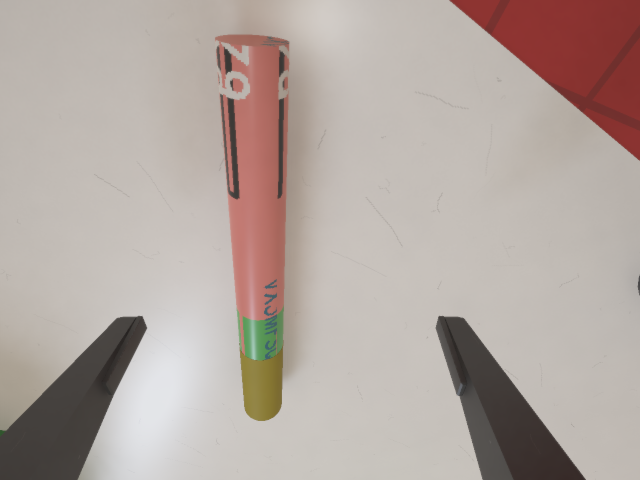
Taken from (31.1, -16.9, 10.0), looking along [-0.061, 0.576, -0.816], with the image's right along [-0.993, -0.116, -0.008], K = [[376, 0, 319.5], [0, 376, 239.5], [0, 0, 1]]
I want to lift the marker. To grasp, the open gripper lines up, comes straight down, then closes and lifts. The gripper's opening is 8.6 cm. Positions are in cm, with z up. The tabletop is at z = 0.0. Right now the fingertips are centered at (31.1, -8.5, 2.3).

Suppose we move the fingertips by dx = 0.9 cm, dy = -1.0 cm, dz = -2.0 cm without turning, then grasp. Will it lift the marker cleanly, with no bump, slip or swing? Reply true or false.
true

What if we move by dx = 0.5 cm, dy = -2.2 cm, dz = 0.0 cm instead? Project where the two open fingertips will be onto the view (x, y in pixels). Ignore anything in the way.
(112, 263) and (440, 263)

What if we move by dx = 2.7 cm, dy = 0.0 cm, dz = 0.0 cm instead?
(49, 313) and (344, 313)

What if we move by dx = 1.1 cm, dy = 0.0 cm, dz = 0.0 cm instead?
(105, 317) and (398, 318)

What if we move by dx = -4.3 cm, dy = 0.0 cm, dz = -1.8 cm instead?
(295, 292) and (547, 291)

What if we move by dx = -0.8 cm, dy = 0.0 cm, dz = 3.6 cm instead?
(118, 447) and (511, 448)
